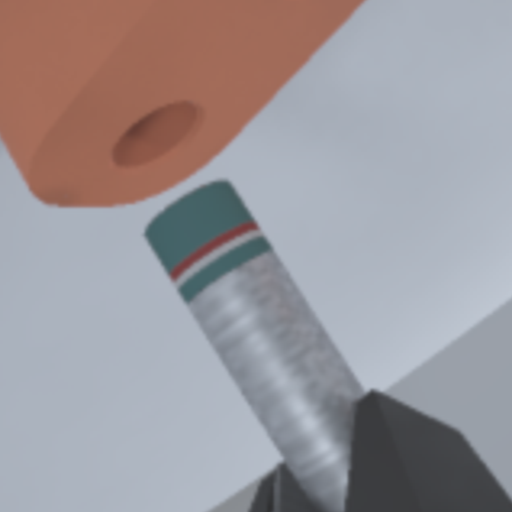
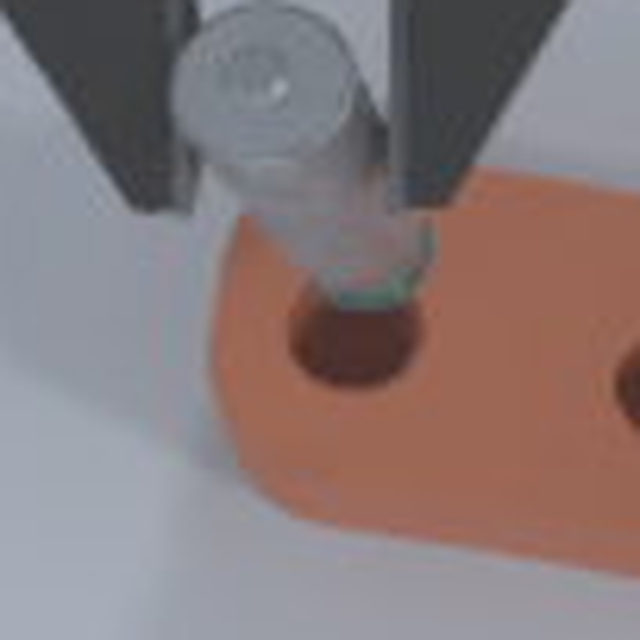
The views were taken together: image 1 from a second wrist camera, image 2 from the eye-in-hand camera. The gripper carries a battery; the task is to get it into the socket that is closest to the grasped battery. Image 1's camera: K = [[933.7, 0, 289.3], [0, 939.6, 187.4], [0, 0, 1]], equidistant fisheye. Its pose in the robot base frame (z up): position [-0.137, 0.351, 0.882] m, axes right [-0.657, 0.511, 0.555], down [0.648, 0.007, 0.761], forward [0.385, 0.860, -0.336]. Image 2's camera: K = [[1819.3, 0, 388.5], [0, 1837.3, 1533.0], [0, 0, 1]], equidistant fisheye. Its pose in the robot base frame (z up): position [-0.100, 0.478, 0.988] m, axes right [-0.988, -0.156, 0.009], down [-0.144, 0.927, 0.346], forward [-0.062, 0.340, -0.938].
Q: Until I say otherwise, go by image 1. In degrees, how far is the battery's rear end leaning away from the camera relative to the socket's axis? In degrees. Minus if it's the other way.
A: +9
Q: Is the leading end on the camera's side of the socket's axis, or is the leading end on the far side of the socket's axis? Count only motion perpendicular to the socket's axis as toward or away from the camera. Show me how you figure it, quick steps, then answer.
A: Image 1: leading end at [185, 206], socket at [157, 139]
Image 2: leading end at [365, 250], socket at [352, 328]
Let g be the gap along the axis, d the offset away from image 1's camera, and s the offset to the right in image 1
s ≈ -1.4 mm
In image 1 it looks 7.3 mm out along the axis: 0.89 g + 0.45 d = 7.3
In image 2 it looks 6.4 mm out along the axis: 0.3 g - 0.72 d - 0.63 s = 6.4
Solving: g = 10.0 mm, d = -3.5 mm
Answer: Camera's side
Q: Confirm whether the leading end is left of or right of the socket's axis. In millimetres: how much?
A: 1.4 mm left
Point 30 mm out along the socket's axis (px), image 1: [310, 364]
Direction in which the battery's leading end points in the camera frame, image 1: [-0.54, -0.82, 0.18]
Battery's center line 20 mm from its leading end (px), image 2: [326, 186]
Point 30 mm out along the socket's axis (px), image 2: [347, 204]
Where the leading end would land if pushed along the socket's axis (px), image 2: [365, 288]
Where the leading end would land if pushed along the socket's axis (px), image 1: [138, 134]
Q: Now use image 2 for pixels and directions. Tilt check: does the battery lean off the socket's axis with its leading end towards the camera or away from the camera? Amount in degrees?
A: 6° away
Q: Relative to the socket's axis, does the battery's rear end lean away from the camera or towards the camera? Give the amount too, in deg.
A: 6° towards
